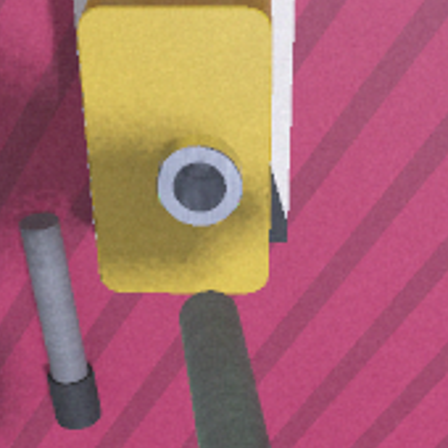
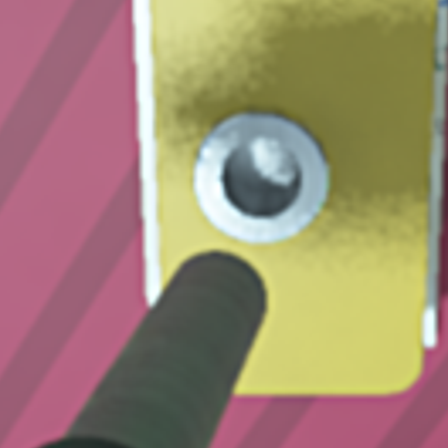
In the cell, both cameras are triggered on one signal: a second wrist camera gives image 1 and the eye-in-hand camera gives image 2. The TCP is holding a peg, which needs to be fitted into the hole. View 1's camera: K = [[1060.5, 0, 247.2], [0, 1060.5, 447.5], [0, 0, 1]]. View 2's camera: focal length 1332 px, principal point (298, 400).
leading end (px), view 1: (208, 316)
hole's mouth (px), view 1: (199, 187)
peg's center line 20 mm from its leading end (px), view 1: (218, 367)
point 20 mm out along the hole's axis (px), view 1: (196, 221)
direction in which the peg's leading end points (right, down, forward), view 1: [-0.13, -0.61, 0.78]
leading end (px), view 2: (217, 298)
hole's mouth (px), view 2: (261, 179)
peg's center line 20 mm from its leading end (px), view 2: (186, 355)
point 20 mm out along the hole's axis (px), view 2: (258, 209)
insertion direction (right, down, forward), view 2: [-0.01, -0.39, 0.92]
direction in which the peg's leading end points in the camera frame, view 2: [0.12, -0.40, 0.91]
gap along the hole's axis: 65 mm
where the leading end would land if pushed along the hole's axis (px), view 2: (236, 179)
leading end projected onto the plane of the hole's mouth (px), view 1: (215, 187)
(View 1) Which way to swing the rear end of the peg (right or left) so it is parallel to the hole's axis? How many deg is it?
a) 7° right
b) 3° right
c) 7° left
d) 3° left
c
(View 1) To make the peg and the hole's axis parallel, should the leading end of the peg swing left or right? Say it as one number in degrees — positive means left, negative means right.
-7
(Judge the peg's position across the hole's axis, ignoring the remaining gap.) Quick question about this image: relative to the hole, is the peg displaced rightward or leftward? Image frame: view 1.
It's displaced rightward.
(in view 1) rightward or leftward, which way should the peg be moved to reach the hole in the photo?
leftward
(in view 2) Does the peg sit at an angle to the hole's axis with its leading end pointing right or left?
right
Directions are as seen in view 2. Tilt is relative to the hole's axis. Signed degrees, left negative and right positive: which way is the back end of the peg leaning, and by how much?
-7°
